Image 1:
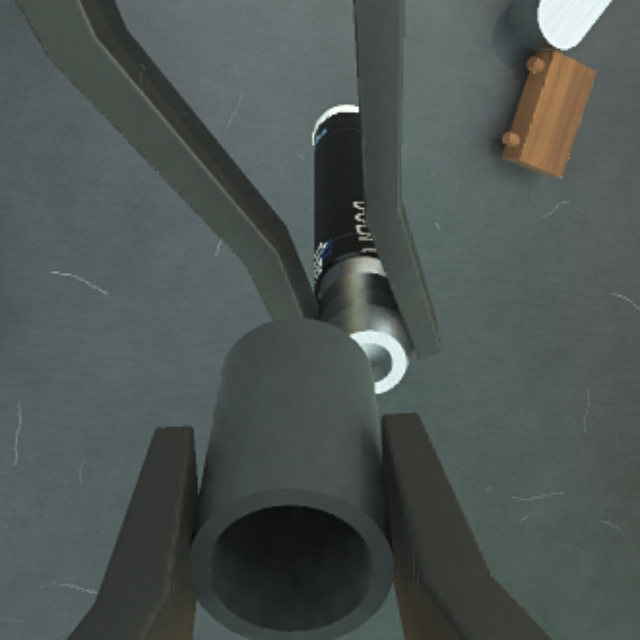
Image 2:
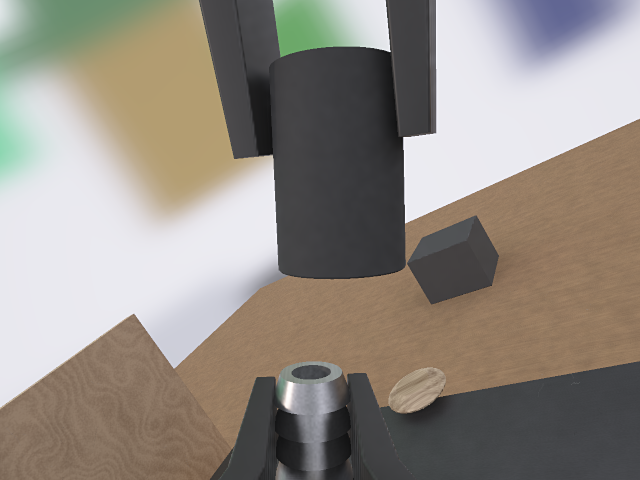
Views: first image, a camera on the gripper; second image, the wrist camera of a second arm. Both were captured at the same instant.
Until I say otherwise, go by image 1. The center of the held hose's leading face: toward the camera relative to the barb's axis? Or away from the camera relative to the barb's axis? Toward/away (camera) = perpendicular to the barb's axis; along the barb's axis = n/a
Toward
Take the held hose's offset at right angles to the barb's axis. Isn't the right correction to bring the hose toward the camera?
No
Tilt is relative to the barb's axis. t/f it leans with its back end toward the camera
true
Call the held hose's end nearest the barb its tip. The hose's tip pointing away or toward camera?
away
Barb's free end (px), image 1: (368, 363)
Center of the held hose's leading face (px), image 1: (297, 383)
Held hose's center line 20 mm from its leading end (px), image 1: (293, 478)
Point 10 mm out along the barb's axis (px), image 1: (371, 398)
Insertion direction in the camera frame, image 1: [0.00, -0.39, 0.92]
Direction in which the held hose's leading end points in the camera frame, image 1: [0.01, -0.37, 0.93]
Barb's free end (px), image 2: (311, 372)
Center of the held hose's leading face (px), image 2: (341, 267)
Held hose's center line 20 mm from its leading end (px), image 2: (337, 154)
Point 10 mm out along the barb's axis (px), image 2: (309, 327)
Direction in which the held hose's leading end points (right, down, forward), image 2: [0.04, 0.99, 0.10]
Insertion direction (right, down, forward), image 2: [0.03, 1.00, 0.07]
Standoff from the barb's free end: 2.57 cm
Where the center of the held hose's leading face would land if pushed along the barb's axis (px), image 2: (345, 406)
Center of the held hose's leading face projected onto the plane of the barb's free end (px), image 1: (299, 292)
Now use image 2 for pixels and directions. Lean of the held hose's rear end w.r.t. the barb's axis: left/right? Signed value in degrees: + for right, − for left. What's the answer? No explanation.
-0.4
